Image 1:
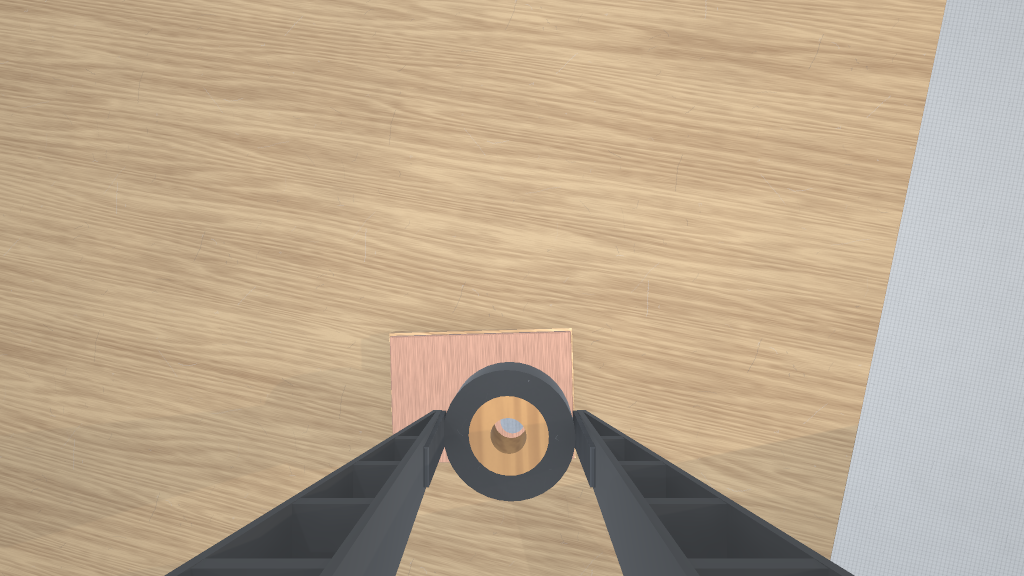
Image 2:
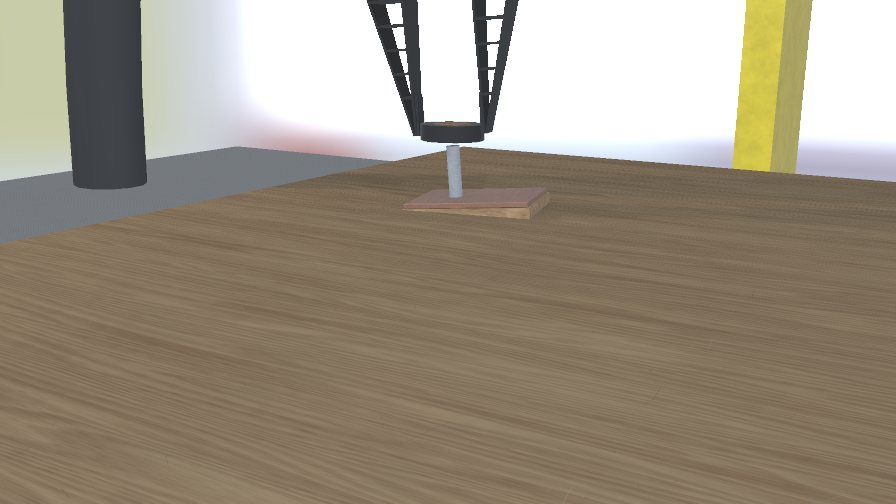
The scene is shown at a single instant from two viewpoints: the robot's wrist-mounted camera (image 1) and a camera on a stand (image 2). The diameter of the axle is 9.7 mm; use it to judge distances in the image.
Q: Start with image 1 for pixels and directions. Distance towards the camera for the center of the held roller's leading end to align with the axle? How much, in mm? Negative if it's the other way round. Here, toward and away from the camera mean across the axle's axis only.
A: -1.6
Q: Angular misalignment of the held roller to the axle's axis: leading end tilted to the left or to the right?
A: Right
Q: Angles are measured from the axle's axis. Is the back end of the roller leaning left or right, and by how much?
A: Left, 4°
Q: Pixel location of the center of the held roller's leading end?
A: (510, 421)
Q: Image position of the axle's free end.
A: (512, 421)
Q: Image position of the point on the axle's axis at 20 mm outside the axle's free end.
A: (512, 444)
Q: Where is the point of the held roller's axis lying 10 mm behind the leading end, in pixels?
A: (508, 433)
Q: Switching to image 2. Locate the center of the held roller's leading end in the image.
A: (452, 140)
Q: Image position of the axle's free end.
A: (452, 145)
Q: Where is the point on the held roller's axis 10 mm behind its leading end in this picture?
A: (452, 126)
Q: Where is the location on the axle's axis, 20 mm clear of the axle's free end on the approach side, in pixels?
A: (450, 118)
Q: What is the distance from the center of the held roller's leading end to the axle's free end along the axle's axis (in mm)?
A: 4.2 mm
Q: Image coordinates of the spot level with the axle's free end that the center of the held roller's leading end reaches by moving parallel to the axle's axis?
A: (452, 145)
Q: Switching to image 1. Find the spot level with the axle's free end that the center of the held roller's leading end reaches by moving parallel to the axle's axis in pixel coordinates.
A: (510, 417)
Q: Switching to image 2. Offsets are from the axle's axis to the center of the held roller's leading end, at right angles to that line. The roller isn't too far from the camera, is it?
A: No, it isn't.
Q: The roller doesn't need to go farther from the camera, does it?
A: Yes, it does.
